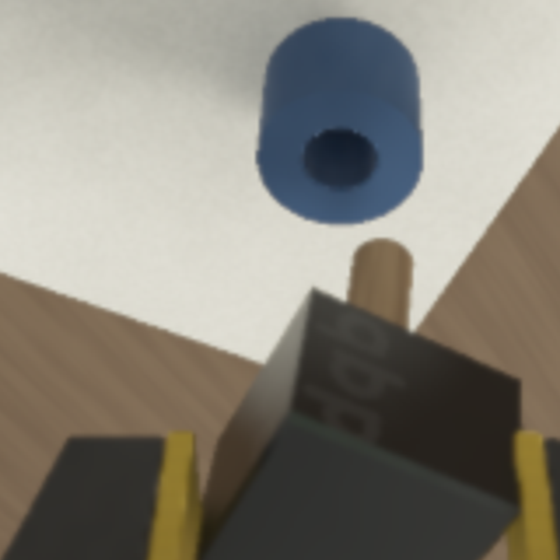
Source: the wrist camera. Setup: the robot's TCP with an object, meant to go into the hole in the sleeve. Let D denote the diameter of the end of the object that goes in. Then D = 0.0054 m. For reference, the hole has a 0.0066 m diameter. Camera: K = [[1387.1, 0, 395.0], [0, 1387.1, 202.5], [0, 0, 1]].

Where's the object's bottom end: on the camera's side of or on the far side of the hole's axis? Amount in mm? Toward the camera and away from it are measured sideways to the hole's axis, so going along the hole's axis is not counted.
Far side, 5 mm

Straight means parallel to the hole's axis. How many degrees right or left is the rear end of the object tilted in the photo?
5° left.

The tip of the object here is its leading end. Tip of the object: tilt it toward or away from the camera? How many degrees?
Toward, 5°

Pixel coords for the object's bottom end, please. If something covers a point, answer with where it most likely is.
(383, 261)

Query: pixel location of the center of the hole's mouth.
(340, 160)

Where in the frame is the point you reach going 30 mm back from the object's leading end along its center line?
(353, 512)

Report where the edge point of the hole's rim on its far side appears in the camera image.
(340, 190)

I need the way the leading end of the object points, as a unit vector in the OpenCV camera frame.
[0.06, -0.54, 0.84]

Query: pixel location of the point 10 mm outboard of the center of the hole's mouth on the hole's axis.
(338, 231)

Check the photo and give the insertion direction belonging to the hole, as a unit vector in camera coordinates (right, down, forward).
[-0.02, -0.61, 0.79]

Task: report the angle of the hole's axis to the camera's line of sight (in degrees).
36 deg

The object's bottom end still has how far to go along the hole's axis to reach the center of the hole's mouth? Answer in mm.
7 mm

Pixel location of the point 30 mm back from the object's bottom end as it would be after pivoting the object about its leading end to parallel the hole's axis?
(387, 538)
